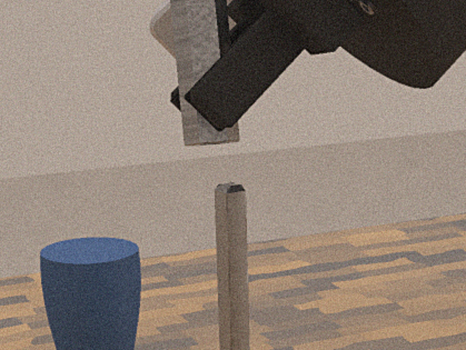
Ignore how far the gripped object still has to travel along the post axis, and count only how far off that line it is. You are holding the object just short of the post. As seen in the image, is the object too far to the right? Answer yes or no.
No

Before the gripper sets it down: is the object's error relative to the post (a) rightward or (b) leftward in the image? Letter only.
b

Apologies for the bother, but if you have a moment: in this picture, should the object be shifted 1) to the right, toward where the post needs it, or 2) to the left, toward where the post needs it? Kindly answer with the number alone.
1

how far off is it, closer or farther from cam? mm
farther, 2.5 mm

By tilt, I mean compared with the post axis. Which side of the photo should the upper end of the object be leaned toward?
The right.

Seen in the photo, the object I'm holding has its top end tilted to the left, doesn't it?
Yes

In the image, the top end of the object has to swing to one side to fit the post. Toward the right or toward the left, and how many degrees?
Toward the right, 4°

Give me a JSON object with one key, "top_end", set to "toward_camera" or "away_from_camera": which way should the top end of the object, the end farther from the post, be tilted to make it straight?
{"top_end": "toward_camera"}

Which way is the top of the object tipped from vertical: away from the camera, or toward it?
away
